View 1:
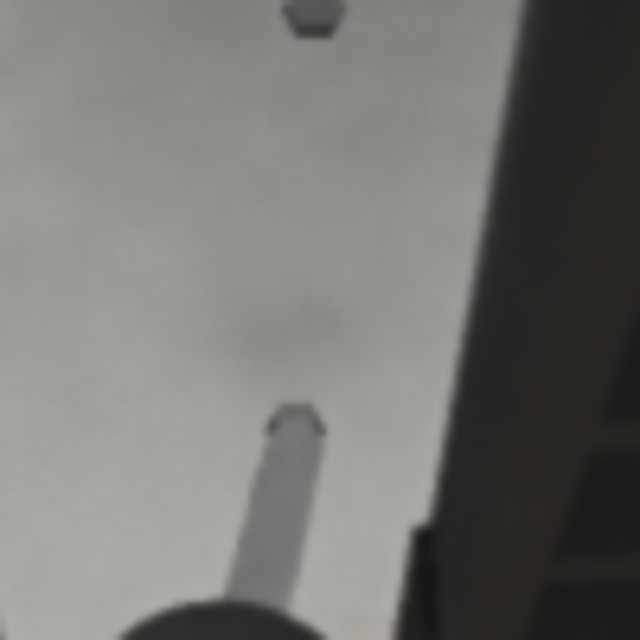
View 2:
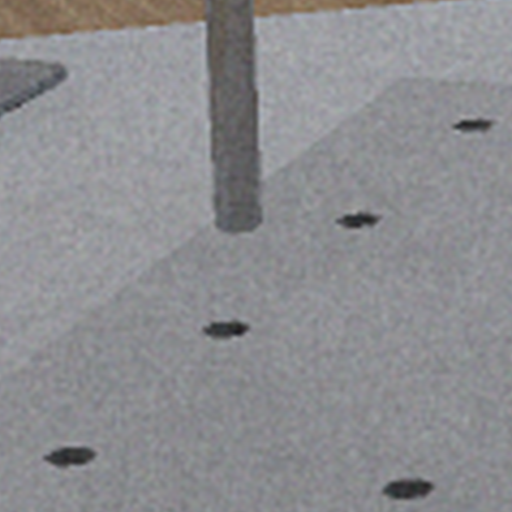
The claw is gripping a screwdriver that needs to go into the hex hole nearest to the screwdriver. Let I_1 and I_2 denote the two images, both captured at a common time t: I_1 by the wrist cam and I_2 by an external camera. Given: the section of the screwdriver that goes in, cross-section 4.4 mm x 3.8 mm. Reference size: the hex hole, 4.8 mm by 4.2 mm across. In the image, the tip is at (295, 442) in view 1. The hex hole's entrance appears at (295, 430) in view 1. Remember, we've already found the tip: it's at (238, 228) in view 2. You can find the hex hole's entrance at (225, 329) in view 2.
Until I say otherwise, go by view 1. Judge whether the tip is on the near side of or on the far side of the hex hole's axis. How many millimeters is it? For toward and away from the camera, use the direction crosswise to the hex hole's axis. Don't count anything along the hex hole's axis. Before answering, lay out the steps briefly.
View 1: tip at (295, 442), hex hole at (295, 430)
View 2: tip at (238, 228), hex hole at (225, 329)
Let g be the gap along the axis, d the offset away from view 1's camera, and s the offset to the right in view 1
s ≈ 0.0 mm
In view 1 it looks 0.9 mm out along the axis: 0.29 g + 0.96 d = 0.9
In view 2 it looks 9.2 mm out along the axis: 0.94 g + 0.15 d - 0.31 s = 9.2
Solving: g = 10.1 mm, d = -2.1 mm
=> near side, 2.1 mm
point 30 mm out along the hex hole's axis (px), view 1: (291, 561)
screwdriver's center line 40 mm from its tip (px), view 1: (252, 622)
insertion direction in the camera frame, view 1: [0.08, -0.41, 0.91]
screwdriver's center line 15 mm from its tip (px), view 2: (231, 70)
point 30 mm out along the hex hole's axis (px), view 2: (198, 19)
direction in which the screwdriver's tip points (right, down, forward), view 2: [0.00, 0.93, 0.36]
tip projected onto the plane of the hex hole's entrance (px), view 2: (247, 331)
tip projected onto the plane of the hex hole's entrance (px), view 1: (296, 402)

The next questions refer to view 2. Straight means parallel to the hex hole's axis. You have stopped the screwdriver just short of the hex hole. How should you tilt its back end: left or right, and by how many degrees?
Left, 2°

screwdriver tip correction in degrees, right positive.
2
